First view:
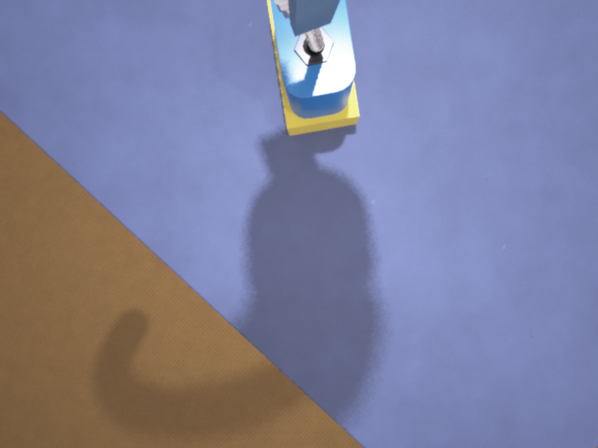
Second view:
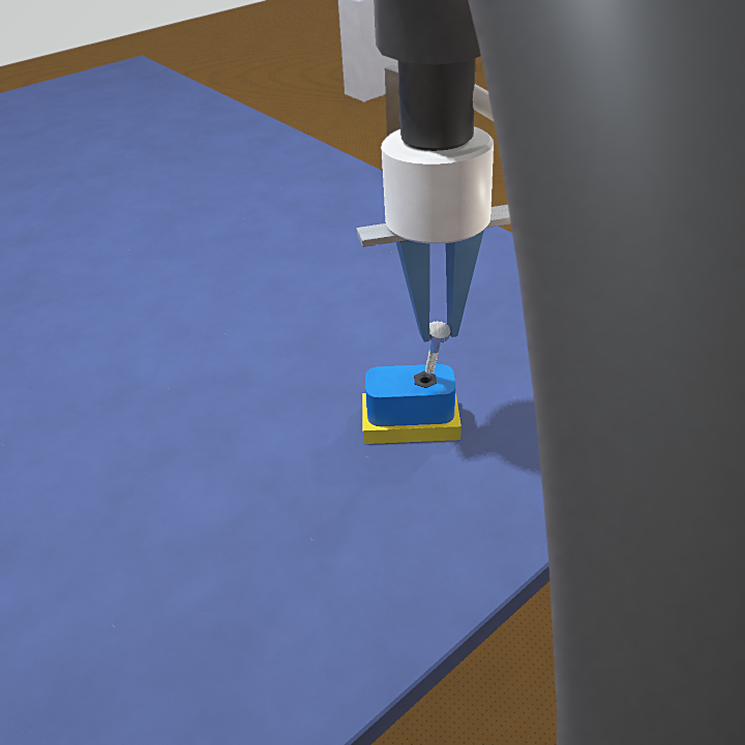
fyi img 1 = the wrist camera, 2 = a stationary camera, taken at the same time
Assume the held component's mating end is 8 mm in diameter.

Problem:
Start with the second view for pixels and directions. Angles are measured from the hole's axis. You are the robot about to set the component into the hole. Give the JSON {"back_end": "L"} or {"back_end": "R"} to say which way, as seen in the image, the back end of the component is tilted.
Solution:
{"back_end": "R"}
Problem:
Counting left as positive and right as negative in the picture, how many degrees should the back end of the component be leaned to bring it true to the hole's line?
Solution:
8°
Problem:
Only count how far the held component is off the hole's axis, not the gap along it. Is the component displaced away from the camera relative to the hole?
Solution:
Yes
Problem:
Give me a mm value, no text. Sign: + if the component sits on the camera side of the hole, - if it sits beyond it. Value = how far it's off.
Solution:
-1
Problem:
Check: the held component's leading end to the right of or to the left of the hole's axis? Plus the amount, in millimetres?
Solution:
right, 4 mm
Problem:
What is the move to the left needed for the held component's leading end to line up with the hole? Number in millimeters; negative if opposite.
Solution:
+4
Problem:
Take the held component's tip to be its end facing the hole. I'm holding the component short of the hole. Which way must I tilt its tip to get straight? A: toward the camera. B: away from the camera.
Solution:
A
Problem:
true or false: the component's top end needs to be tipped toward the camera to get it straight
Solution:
false
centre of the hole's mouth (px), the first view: (313, 45)
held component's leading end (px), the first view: (317, 43)
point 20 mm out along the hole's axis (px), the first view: (312, 20)
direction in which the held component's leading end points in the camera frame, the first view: [0.19, -0.18, 0.97]
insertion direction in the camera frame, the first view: [0.07, -0.03, 1.00]
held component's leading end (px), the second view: (429, 370)
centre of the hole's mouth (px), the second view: (425, 378)
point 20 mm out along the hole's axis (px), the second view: (425, 360)
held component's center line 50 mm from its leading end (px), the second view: (438, 329)
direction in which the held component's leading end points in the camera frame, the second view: [-0.09, 0.66, 0.75]
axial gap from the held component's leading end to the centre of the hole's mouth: 8 mm
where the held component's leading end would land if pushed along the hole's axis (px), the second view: (429, 377)
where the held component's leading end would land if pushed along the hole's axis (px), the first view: (317, 52)
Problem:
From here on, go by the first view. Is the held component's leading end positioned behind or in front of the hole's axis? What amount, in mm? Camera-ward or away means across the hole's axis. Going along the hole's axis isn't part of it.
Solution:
in front, 4 mm
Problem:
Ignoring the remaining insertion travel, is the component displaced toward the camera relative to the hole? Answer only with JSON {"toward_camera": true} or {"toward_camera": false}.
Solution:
{"toward_camera": true}
